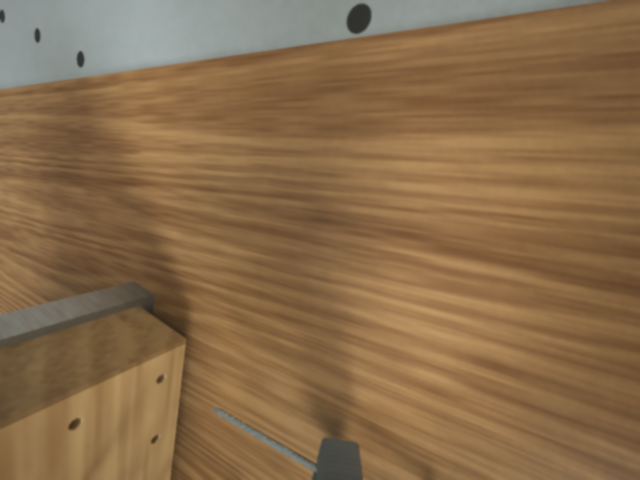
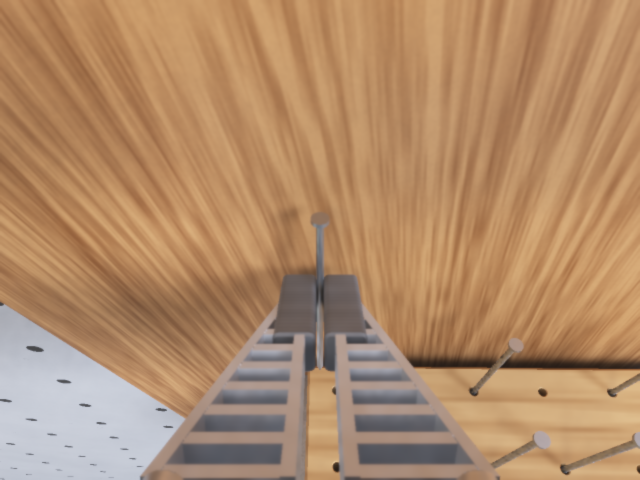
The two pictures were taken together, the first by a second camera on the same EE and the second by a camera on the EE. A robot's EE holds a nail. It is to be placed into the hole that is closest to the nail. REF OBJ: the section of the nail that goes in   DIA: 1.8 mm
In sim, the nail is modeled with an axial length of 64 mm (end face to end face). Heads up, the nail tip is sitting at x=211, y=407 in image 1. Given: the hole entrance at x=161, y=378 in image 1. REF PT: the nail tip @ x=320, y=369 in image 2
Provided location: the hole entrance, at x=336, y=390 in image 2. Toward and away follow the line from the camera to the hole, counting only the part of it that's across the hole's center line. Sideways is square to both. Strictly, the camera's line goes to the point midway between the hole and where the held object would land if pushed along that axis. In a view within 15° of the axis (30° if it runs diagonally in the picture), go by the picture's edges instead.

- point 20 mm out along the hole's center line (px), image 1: x=203, y=413
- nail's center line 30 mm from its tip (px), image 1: x=305, y=462
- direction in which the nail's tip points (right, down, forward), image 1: [-0.89, -0.29, 0.34]
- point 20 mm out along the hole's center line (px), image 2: x=337, y=370
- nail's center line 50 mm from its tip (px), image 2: x=320, y=262
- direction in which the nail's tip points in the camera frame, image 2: [0.00, 0.70, 0.71]
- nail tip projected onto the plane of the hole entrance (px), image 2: x=320, y=393
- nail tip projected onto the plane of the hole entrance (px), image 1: x=159, y=365
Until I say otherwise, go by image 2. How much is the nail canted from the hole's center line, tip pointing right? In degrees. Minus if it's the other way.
0
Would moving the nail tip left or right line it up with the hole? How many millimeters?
right, 5.6 mm
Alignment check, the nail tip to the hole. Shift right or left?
right
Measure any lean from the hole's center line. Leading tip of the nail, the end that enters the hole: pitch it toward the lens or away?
Away
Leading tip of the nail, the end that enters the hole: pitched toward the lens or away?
Toward the lens
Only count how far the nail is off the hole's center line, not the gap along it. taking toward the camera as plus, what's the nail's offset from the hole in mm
+1.4 mm
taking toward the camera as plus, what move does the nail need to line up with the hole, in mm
-1.4 mm
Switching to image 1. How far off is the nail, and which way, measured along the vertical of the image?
2.5 mm toward the top
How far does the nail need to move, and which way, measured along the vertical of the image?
2.5 mm toward the bottom
